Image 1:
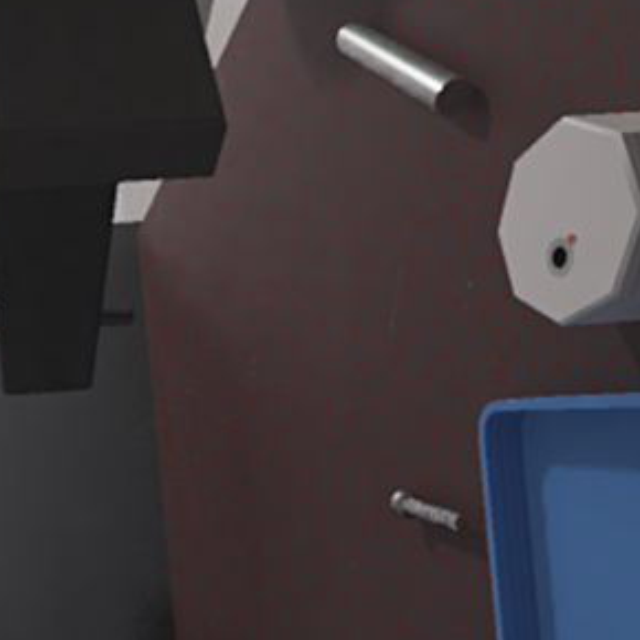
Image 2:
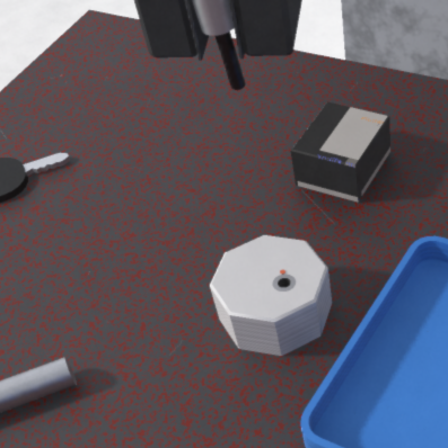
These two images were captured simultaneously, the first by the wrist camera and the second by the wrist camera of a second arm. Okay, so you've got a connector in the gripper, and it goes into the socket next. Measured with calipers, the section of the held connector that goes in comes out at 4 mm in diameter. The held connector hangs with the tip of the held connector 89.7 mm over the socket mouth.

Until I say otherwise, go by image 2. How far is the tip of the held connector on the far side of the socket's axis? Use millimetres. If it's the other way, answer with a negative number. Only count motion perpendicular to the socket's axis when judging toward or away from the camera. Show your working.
Image 2: tip at (238, 87), socket at (284, 282)
Image 1: tip at (132, 316), socket at (559, 257)
Let g be the gap along the axis, d the offset away from image 2's camera, and s the offset to the right in image 2
s ≈ -2.3 mm
In image 2 it looks 52.6 mm out along the axis: 0.67 g + 0.74 d = 52.6
In image 1 it looks 78.0 mm out along the axis: 0.81 g - 0.39 d - 0.43 s = 78.0
Solving: g = 90.0 mm, d = -10.4 mm
=> -10.4
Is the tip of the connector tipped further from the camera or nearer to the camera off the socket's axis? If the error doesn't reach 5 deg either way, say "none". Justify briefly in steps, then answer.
If it were straight, the connector would be seen about 56° from end-on
It's seen about 57° from end-on
Its tail end leans 57 - 56 = 1° further from the camera, so its tip points nearer to the camera
=> none
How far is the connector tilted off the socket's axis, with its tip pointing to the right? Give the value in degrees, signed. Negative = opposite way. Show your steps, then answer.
Tip at (238, 87)
20 mm back along its center line: (217, 17)
If it were straight, that would be at (225, 16)
The difference has a component of 7.5 px to the left
At about 4.13 px/mm, that's 7.5 / 4.13 = 1.8 mm
Its tail end leans asin(1.8 / 20) = 5° that way, so its tip points to the right
=> 5
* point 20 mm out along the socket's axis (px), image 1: (467, 263)
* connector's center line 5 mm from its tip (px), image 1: (109, 315)
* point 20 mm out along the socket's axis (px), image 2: (276, 243)
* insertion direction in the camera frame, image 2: [0.06, 0.61, 0.79]
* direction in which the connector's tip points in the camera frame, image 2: [0.15, 0.61, 0.78]
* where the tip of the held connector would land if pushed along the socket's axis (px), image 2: (281, 305)
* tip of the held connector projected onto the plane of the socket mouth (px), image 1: (531, 287)
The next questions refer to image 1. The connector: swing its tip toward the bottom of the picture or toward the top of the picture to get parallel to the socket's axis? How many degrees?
up, 5 deg
